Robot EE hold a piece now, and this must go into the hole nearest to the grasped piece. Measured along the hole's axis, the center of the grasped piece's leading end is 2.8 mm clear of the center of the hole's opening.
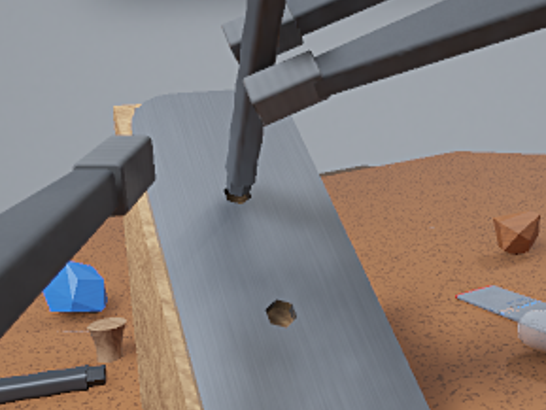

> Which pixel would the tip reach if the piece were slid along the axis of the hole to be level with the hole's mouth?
(236, 194)
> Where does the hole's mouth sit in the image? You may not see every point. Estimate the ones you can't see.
(237, 193)
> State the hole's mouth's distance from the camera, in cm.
21.3 cm
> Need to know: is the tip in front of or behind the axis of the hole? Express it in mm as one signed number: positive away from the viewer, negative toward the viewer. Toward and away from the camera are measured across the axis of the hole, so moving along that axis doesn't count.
-0.3
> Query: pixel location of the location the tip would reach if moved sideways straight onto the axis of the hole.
(238, 187)
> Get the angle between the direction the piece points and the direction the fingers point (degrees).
62°
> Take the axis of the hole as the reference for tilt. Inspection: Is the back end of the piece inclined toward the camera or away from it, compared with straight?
The back end is inclined 4° away from the camera.
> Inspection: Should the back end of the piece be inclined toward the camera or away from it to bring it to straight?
The back end should be inclined 4° toward the camera.
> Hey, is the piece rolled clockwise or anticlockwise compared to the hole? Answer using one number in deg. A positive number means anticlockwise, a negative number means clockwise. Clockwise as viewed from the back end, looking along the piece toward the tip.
0
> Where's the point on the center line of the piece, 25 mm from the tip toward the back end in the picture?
(247, 126)
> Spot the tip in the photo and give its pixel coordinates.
(238, 188)
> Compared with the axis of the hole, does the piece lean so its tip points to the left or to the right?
right
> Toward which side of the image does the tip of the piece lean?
Right
